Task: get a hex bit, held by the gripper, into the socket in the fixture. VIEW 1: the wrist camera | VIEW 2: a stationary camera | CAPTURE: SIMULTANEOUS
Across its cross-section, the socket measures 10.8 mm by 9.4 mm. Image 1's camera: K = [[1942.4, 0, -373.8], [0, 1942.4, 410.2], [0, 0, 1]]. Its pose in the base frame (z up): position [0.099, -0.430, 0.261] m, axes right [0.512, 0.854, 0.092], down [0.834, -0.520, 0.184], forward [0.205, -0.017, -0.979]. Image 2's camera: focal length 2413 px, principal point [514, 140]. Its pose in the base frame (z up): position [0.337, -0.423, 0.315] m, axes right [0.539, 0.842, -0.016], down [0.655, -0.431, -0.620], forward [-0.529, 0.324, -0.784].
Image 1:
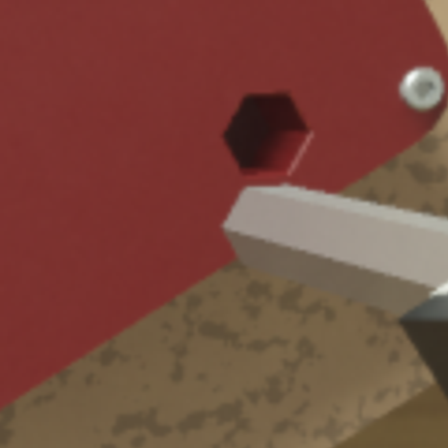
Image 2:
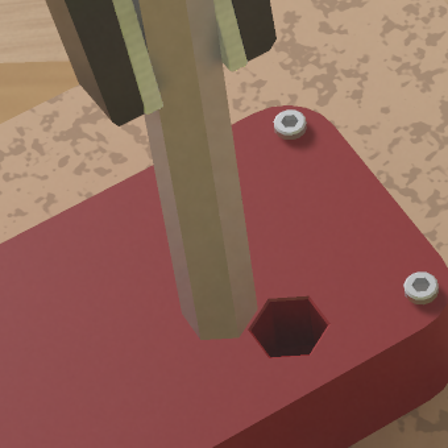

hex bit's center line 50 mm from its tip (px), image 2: [180, 77]
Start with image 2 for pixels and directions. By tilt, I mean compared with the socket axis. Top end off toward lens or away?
toward
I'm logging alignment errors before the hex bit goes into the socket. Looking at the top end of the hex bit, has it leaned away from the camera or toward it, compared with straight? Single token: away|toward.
toward
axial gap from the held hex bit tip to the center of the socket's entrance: 17.1 mm
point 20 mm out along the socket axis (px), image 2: [275, 242]
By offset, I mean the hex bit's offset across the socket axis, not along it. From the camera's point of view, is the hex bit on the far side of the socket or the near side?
The near side
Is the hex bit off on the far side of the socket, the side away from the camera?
No
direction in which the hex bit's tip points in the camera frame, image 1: [-0.11, -0.21, 0.97]
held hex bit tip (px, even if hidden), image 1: [262, 224]
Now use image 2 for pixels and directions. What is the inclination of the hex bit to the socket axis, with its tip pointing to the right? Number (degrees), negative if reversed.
-1
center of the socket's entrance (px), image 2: [289, 326]
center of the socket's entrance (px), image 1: [267, 135]
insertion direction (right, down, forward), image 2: [0.02, 0.62, 0.78]
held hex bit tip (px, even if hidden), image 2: [220, 313]
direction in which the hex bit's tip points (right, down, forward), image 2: [-0.01, 0.60, 0.80]
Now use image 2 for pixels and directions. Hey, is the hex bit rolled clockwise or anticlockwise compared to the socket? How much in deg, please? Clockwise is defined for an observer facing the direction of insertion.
0 degrees
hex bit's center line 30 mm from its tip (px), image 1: [396, 260]
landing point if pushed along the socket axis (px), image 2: [234, 383]
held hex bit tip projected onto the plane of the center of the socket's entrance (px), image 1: [204, 211]
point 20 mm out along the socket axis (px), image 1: [343, 143]
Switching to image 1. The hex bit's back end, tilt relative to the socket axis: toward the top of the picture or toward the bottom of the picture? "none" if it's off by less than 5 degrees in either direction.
none
